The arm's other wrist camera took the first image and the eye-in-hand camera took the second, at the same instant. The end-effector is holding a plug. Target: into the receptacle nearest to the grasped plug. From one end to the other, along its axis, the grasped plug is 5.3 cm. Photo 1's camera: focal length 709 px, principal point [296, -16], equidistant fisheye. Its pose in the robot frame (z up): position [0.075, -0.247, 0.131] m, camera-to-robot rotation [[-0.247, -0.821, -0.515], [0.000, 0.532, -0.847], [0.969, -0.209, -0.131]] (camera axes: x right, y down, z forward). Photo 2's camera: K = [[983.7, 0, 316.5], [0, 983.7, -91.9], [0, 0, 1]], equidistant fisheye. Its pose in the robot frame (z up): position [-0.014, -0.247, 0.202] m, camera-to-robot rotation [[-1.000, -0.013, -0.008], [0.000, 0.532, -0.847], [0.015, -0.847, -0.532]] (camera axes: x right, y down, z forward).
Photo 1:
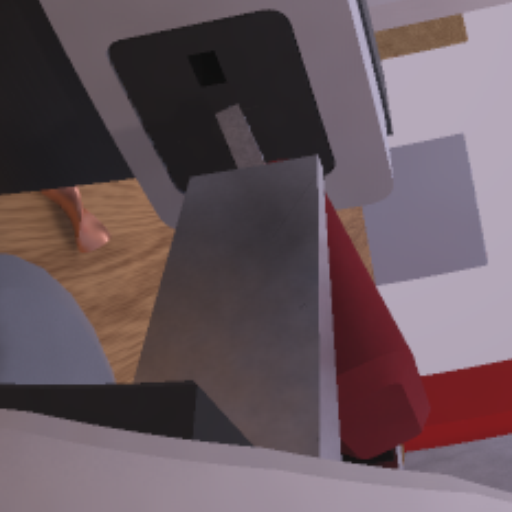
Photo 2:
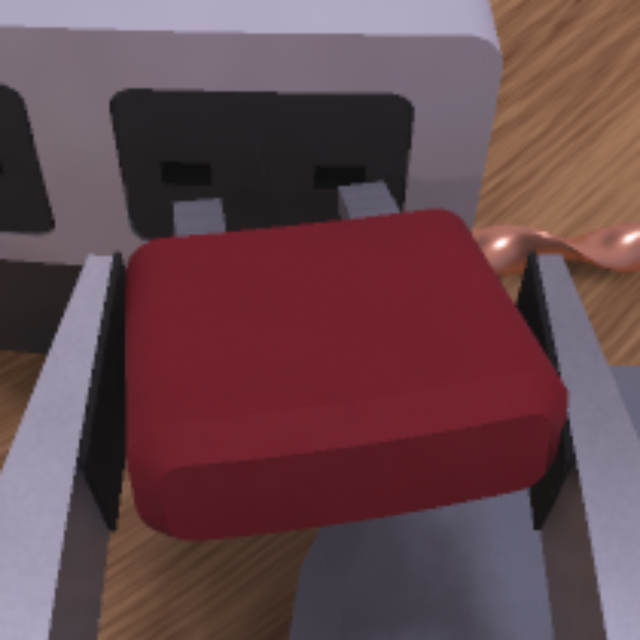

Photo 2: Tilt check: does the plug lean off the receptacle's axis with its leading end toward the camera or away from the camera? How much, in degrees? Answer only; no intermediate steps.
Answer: Away, 20 degrees

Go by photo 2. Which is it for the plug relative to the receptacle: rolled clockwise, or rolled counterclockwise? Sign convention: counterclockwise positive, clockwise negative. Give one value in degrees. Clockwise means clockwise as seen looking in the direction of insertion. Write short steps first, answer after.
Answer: Across its leading end, its midline runs from [174, 213] to [383, 192]
Matched to the receptacle, that would run from [173, 212] to [383, 193]
So it's rolled about 1° counterclockwise
Answer: 1

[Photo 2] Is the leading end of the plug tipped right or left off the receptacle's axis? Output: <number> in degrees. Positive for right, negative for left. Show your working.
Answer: Leading end at [279, 203]
50 mm back along its center line: [356, 464]
If it were straight, that would be at [268, 558]
The difference has a component of 77.7 px right
At about 10.45 px/mm, that's 77.7 / 10.45 = 7.4 mm
Its rear end leans asin(7.4 / 50) = 9° that way, so its leading end points left
Answer: -9

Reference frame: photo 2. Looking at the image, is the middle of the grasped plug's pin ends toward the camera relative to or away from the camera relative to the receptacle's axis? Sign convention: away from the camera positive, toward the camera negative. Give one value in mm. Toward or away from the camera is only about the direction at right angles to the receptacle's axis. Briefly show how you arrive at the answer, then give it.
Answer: Photo 2: leading end at [279, 203], receptacle at [262, 176]
Photo 1: leading end at [250, 155], receptacle at [226, 114]
Let g be the gap along the axis, d the offset away from photo 2's camera, and s the offset to the right in photo 2
s ≈ 2.5 mm
In photo 2 it looks 3.6 mm out along the axis: 0.74 g + 0.67 d - 0.01 s = 3.6
In photo 1 it looks 4.9 mm across the axis (right is positive): -0.94 d + 0.34 s = 4.9
Solving: g = 8.8 mm, d = -4.3 mm
Answer: -4.3
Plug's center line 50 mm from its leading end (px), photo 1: [370, 411]
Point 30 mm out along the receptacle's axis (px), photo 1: [212, 246]
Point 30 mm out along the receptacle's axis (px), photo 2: [253, 353]
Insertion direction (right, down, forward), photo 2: [0.00, -0.53, 0.85]
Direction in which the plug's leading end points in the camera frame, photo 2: [-0.17, -0.21, 0.96]
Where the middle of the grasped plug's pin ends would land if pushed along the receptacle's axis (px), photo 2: [281, 156]
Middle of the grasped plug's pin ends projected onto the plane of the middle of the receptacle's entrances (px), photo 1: [252, 121]

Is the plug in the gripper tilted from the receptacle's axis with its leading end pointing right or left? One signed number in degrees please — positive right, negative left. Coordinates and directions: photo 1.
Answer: -22

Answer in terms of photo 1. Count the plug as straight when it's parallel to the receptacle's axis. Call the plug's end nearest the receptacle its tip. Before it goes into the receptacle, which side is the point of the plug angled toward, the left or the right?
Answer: It's angled toward the left.

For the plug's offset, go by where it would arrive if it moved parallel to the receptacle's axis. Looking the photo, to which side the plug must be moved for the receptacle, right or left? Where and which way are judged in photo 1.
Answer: Left

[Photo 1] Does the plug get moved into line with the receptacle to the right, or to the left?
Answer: left

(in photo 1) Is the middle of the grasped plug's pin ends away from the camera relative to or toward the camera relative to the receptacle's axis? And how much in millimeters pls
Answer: Away, 1.0 mm

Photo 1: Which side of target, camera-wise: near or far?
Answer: Far.
